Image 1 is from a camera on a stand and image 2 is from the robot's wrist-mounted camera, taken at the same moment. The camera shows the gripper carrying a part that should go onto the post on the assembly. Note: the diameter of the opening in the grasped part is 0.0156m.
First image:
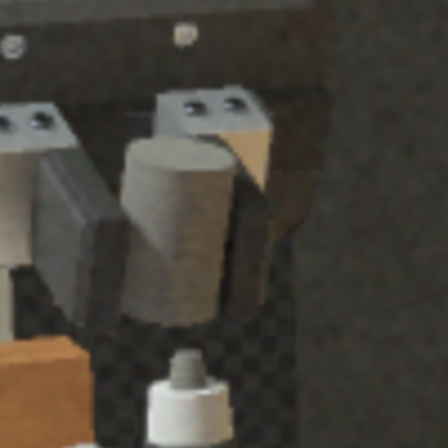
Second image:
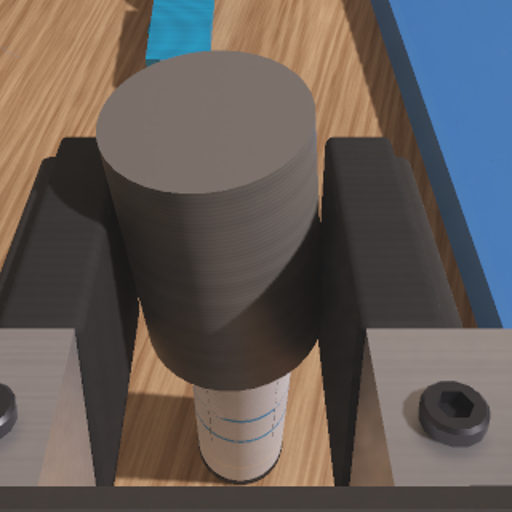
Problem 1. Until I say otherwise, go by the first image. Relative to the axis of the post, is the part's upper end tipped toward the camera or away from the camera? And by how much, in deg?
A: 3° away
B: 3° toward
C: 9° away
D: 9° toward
D
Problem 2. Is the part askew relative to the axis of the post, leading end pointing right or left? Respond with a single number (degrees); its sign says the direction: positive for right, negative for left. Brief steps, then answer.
Leading end at (162, 305)
20 mm back along its center line: (175, 200)
If it were straight, that would be at (158, 196)
The difference has a component of 16.8 px right
At about 5.62 px/mm, that's 16.8 / 5.62 = 3.0 mm
Its upper end leans asin(3.0 / 20) = 9° that way, so its leading end points left
Answer: -9
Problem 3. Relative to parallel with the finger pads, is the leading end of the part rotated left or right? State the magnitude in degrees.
left, 5°
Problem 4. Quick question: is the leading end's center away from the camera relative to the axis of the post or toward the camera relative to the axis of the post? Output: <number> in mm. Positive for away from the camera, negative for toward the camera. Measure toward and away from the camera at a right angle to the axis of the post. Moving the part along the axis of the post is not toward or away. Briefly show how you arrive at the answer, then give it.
The first image: leading end at (162, 305), post at (187, 354)
The second image: leading end at (235, 314), post at (241, 236)
Let g be the gap along the axis, d the offset away from the first image's camera, and s the offset to the right in the first image
s ≈ -4.1 mm
In the first image it looks 8.8 mm out along the axis: 0.98 g + 0.21 d = 8.8
In the second image it looks -8.5 mm out along the axis: 0.51 g - 0.81 d + 0.29 s = -8.5
Solving: g = 6.2 mm, d = 12.9 mm
Answer: +12.9
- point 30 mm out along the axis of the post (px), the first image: (181, 185)
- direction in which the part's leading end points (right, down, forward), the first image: [-0.14, 0.96, 0.25]
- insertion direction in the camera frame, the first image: [0.02, 0.99, 0.13]
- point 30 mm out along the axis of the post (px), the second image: (241, 78)
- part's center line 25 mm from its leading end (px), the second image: (210, 146)
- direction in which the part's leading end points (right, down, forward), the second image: [0.09, 0.75, 0.65]
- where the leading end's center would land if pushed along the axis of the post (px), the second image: (235, 338)
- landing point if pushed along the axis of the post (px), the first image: (163, 339)
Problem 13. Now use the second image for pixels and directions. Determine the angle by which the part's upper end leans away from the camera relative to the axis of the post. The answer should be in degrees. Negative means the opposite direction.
+11
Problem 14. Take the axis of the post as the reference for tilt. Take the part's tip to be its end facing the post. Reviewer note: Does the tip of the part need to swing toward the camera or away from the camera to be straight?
The tip needs to swing 11° away from the camera.
